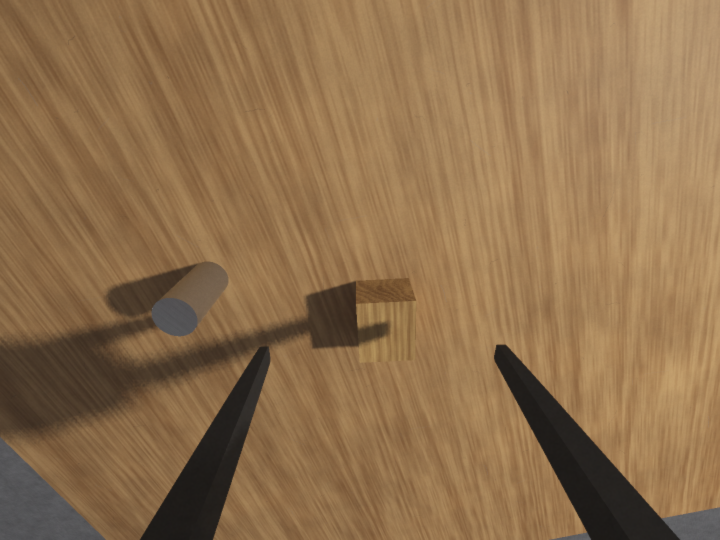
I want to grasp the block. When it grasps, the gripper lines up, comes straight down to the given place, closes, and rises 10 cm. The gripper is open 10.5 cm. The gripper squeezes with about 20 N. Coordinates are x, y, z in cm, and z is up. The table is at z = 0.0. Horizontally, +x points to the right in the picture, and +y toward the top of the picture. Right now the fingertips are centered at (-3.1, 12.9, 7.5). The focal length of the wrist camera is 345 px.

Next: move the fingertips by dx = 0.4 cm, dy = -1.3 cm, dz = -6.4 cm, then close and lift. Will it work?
Yes.

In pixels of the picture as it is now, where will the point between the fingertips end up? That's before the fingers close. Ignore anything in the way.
(381, 306)

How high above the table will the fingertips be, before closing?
1.1 cm

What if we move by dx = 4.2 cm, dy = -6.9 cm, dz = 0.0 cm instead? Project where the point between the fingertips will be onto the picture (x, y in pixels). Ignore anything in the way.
(456, 454)

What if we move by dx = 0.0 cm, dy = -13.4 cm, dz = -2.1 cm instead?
(375, 494)
